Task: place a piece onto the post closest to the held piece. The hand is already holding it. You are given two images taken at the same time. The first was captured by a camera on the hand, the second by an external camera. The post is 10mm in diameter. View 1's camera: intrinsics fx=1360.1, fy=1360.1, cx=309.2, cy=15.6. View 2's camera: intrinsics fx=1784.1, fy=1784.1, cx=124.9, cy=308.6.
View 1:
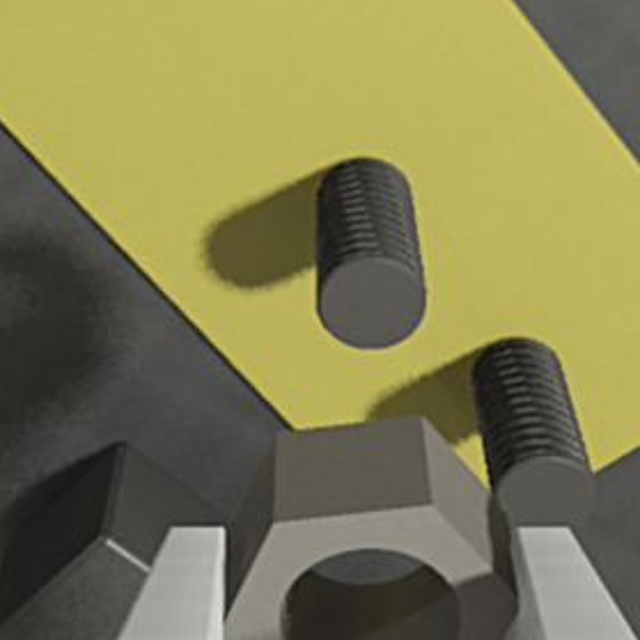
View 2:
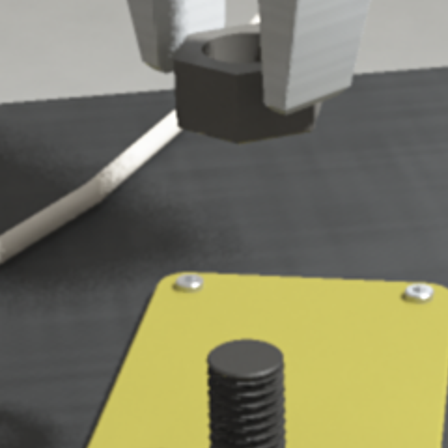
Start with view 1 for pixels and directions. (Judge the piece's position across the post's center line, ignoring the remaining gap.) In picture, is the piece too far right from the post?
No

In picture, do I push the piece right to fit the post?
Yes

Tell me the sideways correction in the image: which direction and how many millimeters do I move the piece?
Right, 2 mm

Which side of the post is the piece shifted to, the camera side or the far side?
The camera side, 4 mm.
